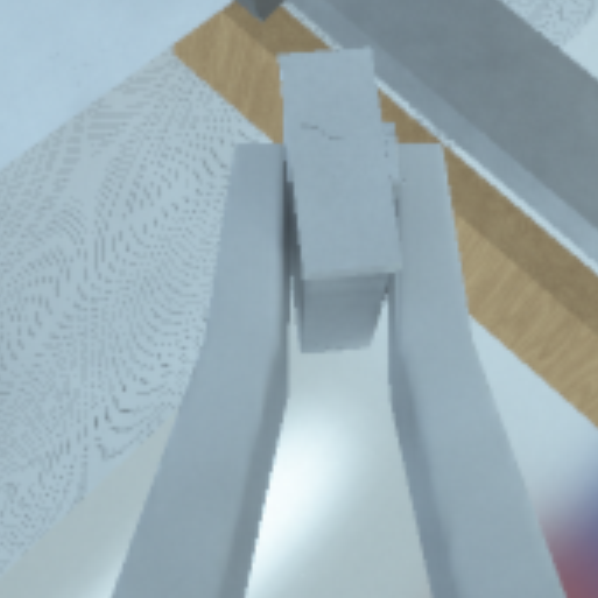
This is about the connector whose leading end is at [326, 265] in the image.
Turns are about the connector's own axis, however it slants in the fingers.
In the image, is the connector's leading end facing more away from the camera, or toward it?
away
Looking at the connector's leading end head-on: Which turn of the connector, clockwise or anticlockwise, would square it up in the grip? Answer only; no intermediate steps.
anticlockwise
